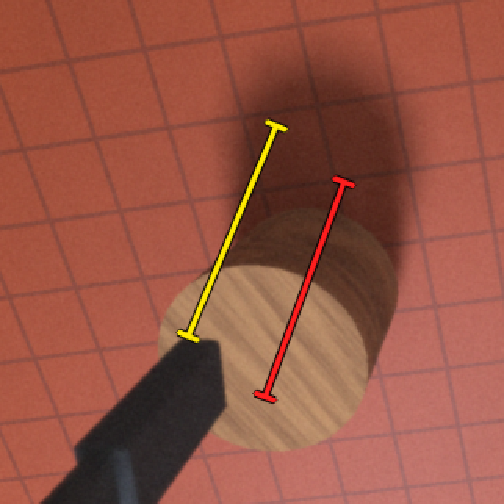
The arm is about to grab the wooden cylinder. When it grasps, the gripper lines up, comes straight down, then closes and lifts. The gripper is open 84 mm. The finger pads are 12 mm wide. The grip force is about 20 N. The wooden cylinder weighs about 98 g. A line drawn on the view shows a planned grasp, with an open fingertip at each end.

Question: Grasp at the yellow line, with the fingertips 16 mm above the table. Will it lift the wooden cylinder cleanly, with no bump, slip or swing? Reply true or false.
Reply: false
